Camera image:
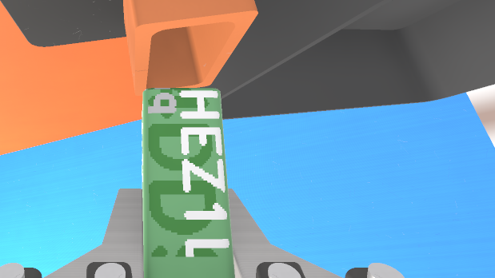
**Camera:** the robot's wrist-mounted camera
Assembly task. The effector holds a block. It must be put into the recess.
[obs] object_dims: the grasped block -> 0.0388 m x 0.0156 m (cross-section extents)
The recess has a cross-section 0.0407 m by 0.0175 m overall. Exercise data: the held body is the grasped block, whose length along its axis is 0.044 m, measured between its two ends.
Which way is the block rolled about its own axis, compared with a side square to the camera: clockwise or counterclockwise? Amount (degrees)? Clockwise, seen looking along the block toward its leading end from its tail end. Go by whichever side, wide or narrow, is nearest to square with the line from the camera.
Clockwise, 6°

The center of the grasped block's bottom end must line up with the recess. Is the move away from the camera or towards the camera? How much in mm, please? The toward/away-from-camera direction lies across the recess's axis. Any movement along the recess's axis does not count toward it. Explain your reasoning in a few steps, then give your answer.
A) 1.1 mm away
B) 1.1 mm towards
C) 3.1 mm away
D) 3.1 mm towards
Leading end at [173, 107], recess at [182, 63]
Gap along the axis ≈ 9.8 mm
Pushed straight in, it lands at [166, 70]
Its miss has a component of 4.0 px away from the camera
Scale that way ≈ 1.31 px/mm
Offset = 4.0 / 1.31 = 3.1 mm
Answer: D

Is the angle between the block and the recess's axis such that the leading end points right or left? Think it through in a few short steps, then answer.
Leading end at [173, 107]
30 mm back along its center line: [177, 241]
If it were straight, that would be at [198, 240]
The difference has a component of 20.8 px left
At about 4.56 px/mm, that's 20.8 / 4.56 = 4.6 mm
Its tail end leans asin(4.6 / 30) = 9° that way, so its leading end points right
Answer: Right

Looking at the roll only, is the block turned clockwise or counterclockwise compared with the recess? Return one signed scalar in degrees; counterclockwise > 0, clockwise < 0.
1

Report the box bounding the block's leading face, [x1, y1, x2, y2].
[143, 87, 219, 120]

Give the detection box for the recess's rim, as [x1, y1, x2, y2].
[145, 19, 239, 91]

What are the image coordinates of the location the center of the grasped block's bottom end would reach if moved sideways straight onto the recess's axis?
[190, 101]

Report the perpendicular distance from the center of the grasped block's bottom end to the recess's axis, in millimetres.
5.3 mm
